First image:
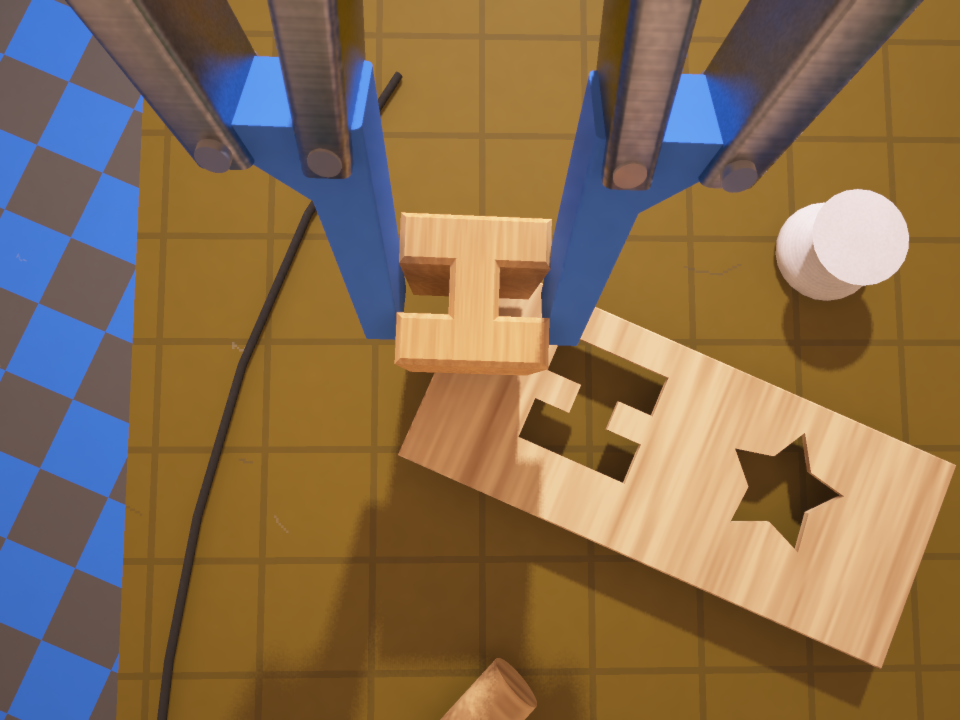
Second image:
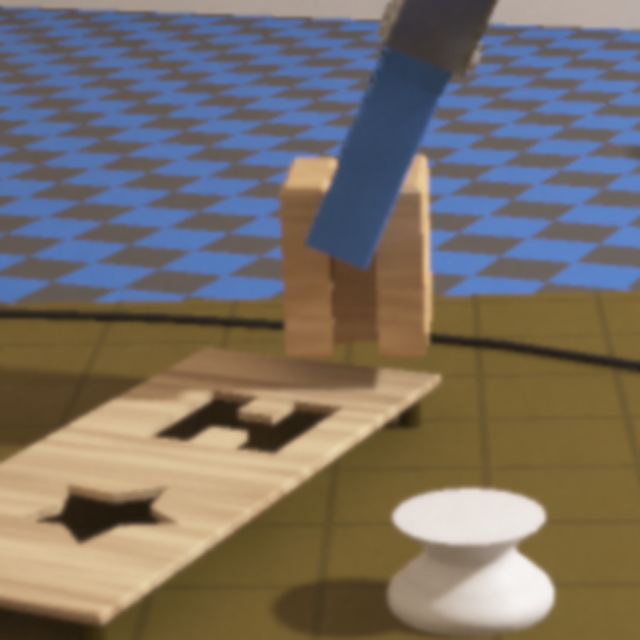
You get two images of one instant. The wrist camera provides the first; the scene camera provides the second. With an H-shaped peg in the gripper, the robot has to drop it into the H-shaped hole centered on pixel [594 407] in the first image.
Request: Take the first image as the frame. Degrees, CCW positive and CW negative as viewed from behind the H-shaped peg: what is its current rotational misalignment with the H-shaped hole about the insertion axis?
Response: 22°
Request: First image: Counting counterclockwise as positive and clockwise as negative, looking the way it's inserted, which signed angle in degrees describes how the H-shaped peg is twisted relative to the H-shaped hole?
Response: 22°
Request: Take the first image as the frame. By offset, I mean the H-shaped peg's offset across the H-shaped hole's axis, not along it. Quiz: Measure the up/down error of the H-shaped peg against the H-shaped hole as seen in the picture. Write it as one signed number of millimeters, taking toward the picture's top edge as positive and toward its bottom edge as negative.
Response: +25 mm
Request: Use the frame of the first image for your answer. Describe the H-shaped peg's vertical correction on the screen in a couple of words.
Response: Move it down
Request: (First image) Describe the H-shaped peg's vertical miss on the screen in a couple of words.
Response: Too far up
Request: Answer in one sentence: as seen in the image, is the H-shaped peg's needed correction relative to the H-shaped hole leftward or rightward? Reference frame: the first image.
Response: Its needed correction is rightward.
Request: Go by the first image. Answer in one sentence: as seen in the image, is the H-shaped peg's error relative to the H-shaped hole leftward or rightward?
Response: Its error is leftward.
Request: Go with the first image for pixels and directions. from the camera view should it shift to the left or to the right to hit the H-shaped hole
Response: to the right
